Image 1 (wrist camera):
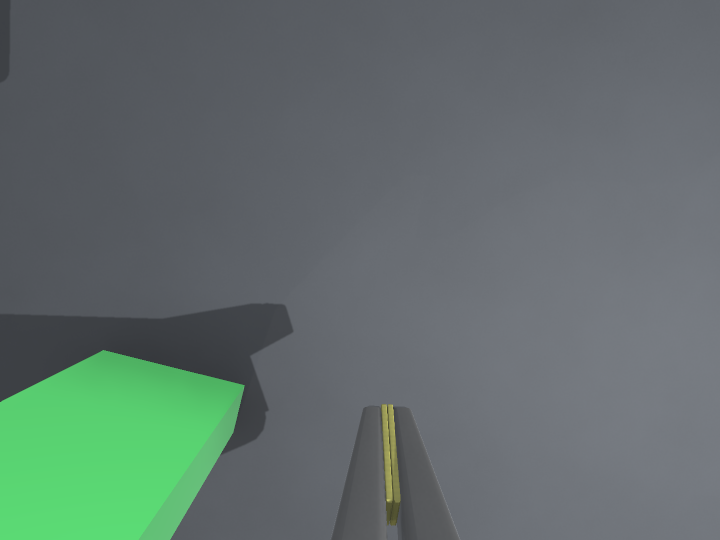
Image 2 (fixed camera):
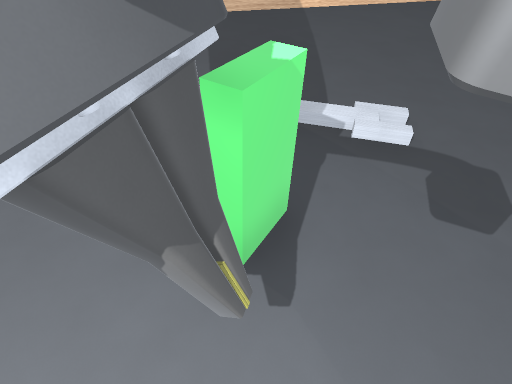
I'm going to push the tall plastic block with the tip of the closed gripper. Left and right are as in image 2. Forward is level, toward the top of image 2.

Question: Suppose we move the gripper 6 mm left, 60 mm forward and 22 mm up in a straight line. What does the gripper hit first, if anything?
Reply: The tall plastic block
